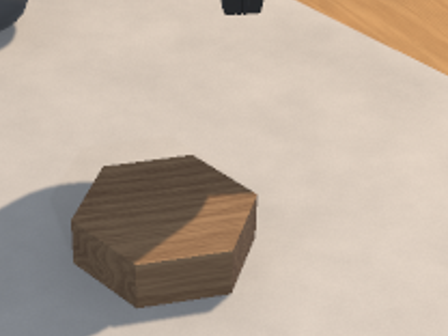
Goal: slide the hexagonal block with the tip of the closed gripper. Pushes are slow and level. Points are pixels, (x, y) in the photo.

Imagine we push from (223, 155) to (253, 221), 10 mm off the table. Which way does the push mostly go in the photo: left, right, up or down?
down

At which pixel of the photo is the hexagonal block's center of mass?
(165, 228)

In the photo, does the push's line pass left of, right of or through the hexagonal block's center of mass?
Right of it

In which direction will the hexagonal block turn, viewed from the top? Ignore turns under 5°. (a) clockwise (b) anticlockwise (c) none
a
